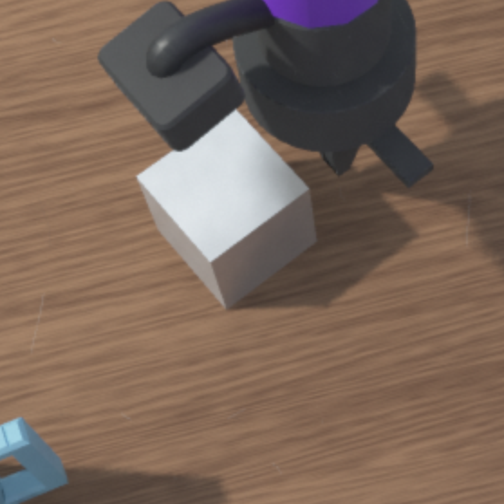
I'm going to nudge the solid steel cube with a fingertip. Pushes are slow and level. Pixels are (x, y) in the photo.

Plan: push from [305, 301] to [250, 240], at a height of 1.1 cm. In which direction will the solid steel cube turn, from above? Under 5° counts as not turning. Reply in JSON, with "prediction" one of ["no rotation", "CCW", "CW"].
{"prediction": "no rotation"}
